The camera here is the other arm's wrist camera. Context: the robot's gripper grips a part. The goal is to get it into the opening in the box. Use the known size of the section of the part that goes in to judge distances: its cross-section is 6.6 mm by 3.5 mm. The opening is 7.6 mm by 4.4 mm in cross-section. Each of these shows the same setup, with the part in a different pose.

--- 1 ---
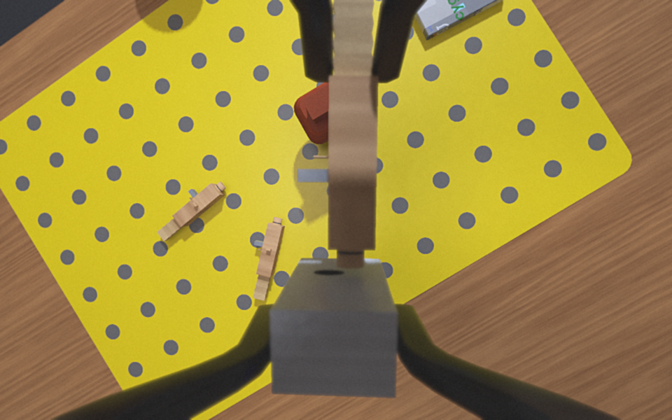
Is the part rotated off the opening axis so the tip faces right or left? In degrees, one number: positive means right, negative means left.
-0.4
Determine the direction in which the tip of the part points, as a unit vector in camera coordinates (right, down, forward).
[-0.01, 1.00, 0.07]

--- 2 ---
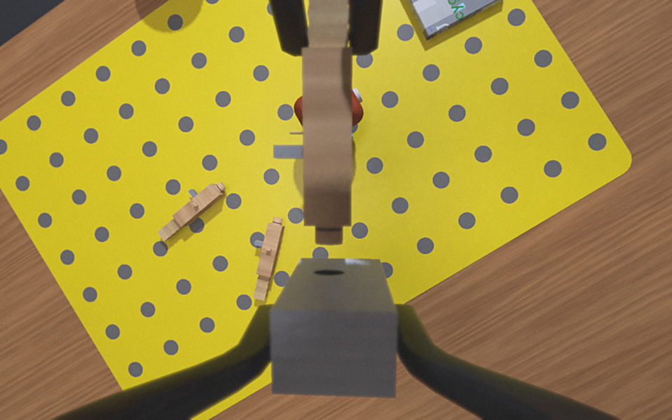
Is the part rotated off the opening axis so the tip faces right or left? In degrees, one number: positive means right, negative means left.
0.0
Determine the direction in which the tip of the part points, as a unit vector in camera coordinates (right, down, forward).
[0.00, 0.99, 0.11]

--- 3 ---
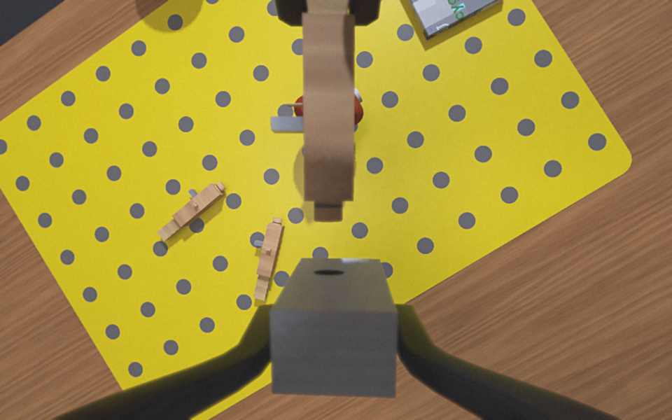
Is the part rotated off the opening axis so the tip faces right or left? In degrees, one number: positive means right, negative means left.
0.0
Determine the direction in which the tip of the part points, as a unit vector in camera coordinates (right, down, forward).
[0.00, 0.99, 0.11]

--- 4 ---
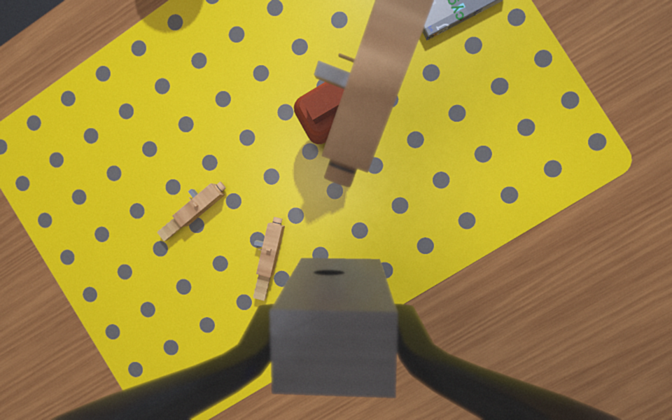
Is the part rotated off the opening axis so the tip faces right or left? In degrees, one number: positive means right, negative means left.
-19.6
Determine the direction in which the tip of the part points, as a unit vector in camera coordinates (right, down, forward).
[-0.34, 0.91, 0.24]

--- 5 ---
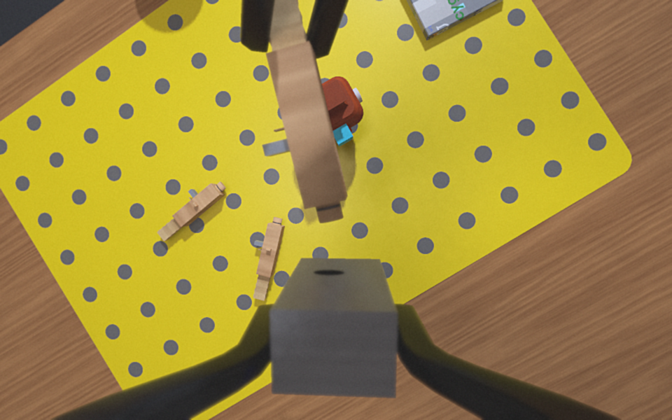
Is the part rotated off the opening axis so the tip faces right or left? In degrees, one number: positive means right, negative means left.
13.3
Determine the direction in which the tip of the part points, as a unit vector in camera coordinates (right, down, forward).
[0.23, 0.96, 0.13]

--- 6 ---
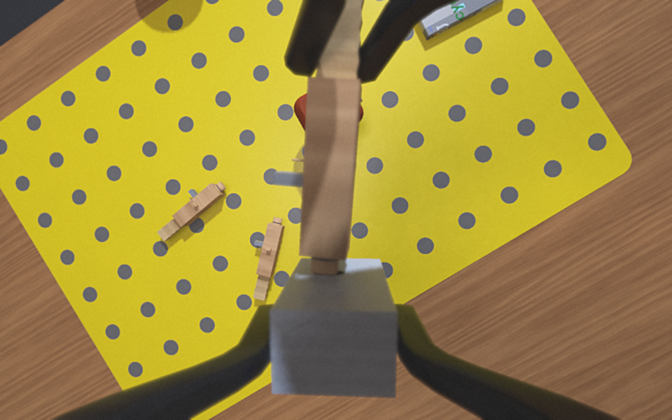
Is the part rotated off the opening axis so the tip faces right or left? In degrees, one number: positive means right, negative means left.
-3.7
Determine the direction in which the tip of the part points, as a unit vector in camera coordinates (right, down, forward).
[-0.07, 0.98, 0.18]
